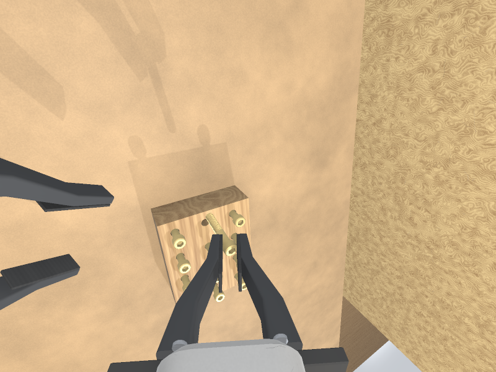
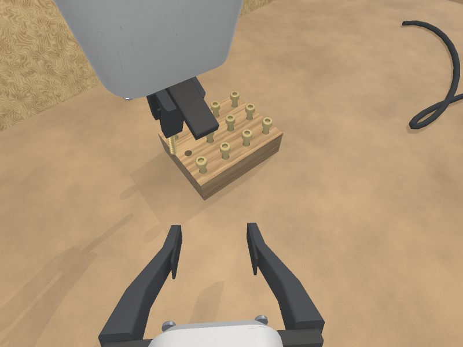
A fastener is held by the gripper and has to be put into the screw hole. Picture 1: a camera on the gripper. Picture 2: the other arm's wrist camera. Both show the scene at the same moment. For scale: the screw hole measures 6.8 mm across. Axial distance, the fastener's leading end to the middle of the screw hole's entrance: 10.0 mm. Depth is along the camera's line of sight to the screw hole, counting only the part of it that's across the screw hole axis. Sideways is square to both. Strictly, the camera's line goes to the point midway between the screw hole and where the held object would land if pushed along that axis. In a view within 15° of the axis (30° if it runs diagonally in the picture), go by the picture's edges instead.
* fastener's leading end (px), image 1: x=209, y=215
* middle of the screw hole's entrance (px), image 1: x=205, y=222
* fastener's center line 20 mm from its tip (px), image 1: x=220, y=233
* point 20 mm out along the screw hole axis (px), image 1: x=214, y=236
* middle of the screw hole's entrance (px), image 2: x=188, y=153
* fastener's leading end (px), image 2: x=173, y=152
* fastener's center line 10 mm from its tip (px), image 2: x=172, y=143
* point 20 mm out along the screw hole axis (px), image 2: x=184, y=138
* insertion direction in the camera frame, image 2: [0.01, 0.55, 0.84]
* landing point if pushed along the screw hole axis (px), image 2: x=176, y=159
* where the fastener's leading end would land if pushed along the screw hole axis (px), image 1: x=204, y=209
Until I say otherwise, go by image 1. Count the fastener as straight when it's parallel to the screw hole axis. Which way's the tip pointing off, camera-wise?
Toward the camera.
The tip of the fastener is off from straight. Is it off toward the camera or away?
toward
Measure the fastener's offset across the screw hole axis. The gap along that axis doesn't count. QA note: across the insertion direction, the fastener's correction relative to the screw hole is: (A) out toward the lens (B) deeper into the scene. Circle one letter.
B
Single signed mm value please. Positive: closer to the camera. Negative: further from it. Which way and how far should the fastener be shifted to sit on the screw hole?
-11.0
